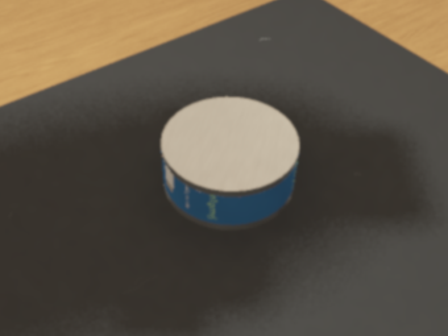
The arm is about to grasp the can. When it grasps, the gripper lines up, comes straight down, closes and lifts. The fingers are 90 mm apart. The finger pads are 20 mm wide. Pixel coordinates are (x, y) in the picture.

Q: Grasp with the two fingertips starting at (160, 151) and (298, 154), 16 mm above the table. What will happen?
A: It's held firmly, and lifts cleanly.
